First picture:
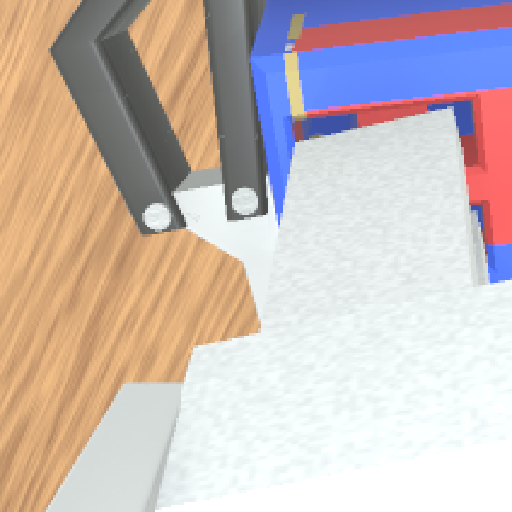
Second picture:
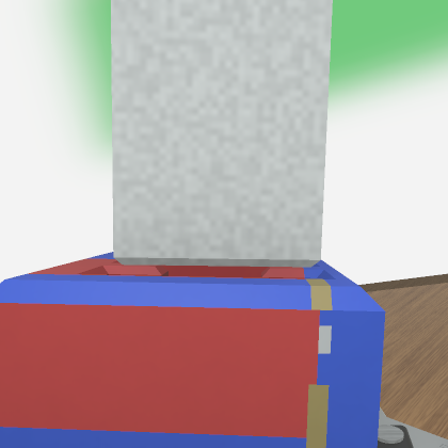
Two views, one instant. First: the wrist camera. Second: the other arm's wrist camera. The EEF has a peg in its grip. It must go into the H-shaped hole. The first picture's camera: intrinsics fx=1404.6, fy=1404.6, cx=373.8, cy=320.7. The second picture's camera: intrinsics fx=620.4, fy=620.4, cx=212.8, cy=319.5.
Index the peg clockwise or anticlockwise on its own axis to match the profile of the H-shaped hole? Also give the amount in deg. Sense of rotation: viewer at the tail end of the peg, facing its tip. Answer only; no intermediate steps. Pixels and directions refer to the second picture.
Clockwise, 7°
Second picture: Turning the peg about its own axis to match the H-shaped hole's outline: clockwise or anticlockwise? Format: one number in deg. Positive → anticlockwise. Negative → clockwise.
-7
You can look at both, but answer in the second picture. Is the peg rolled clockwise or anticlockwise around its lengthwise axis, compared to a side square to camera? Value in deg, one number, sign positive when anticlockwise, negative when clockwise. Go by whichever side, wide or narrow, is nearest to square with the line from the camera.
3
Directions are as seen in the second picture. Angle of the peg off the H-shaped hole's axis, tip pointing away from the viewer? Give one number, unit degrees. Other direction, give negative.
0
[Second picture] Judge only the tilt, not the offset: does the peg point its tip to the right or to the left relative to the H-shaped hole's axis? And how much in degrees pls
0°
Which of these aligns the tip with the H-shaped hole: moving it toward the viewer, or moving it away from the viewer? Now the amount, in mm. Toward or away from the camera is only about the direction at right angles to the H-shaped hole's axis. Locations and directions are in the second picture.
Away, 0.6 mm
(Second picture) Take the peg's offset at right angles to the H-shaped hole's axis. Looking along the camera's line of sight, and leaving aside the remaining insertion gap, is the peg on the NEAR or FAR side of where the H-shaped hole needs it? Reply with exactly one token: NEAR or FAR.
NEAR
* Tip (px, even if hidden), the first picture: (391, 196)
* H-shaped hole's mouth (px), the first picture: (392, 197)
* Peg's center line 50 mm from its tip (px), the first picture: (390, 361)
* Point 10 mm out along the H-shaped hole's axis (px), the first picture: (392, 224)
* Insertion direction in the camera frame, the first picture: [0.01, -0.46, 0.89]
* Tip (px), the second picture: (212, 259)
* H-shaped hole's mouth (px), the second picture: (213, 266)
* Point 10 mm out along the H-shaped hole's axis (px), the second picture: (214, 187)
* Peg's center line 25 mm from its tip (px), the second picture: (216, 54)
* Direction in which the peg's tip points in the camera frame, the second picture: [-0.02, 0.99, 0.17]
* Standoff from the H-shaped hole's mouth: 1.0 mm
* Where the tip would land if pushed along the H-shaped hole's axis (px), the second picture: (212, 266)
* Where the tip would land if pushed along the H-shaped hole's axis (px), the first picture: (391, 193)
